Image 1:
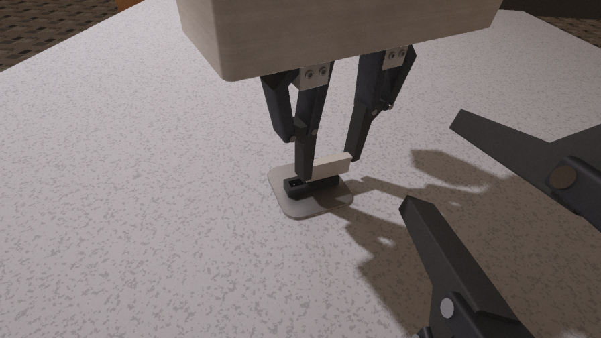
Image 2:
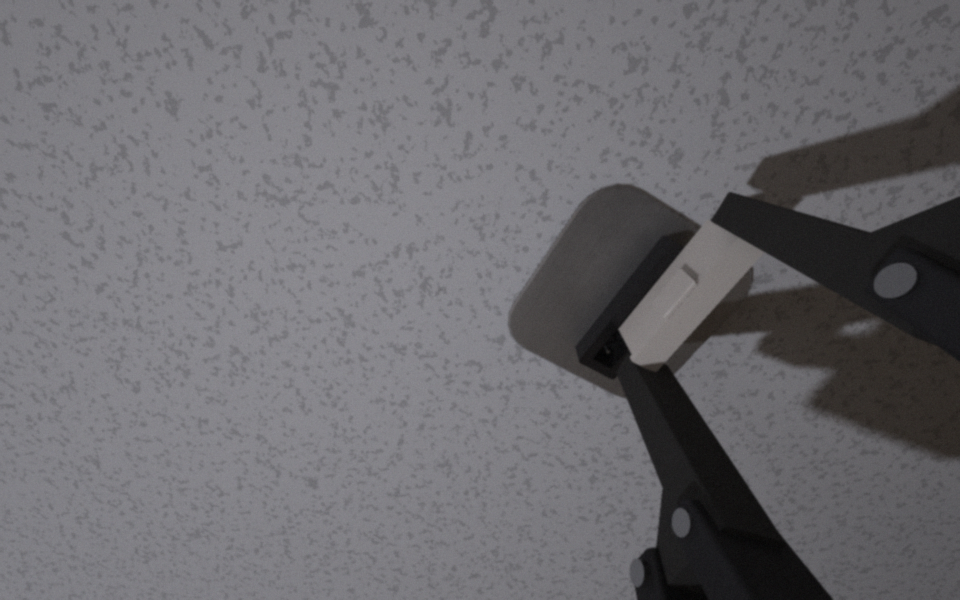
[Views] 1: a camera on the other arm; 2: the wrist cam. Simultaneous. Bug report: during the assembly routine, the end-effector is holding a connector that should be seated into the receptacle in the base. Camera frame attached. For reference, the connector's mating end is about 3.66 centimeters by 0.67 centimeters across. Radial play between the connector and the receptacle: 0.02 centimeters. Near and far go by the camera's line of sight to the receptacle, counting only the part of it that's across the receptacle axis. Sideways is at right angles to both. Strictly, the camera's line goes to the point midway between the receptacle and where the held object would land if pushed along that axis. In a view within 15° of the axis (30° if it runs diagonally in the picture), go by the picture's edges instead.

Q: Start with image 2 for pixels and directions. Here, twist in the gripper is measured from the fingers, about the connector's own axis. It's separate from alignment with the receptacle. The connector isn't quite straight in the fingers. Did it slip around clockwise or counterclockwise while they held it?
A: It slipped around clockwise, 9 degrees.
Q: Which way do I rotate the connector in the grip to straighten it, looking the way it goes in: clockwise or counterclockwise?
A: counterclockwise
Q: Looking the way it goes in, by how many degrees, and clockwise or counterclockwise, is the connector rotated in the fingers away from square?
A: It's rotated 9° clockwise away from square.
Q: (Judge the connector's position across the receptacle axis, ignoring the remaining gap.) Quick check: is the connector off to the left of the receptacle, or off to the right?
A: It's off to the right.
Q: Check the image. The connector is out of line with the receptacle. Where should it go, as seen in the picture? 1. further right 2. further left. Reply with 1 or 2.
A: 2
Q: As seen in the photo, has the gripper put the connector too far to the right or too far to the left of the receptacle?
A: It has put it too far to the right.
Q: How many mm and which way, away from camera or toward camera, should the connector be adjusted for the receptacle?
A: 4 mm away from the camera.
